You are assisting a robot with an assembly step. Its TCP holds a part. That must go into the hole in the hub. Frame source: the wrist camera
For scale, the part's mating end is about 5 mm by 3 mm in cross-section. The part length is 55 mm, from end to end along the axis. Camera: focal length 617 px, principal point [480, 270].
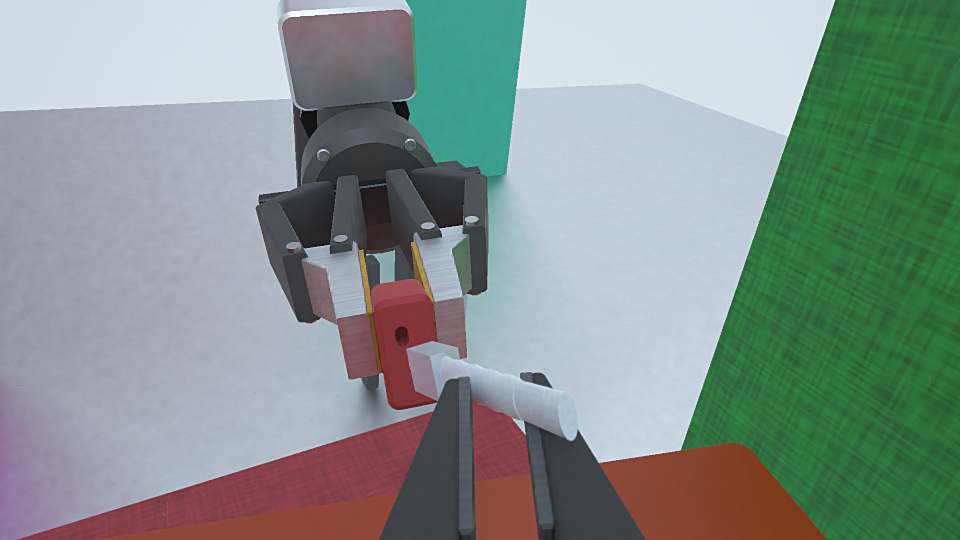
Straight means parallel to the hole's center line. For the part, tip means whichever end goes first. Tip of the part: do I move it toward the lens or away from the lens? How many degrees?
Toward the lens, 3°
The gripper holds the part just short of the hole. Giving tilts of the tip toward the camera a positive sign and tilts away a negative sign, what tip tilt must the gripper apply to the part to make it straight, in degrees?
+3°
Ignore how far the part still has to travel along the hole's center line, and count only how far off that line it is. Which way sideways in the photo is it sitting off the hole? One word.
right
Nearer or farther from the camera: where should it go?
farther
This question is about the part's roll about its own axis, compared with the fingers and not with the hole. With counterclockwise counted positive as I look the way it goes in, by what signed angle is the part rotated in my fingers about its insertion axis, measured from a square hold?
8°
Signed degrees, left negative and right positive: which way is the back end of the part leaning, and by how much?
+19°
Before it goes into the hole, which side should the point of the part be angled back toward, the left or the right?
It should be angled back toward the right.
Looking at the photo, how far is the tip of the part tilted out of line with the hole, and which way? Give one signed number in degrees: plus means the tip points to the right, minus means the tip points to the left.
-19°
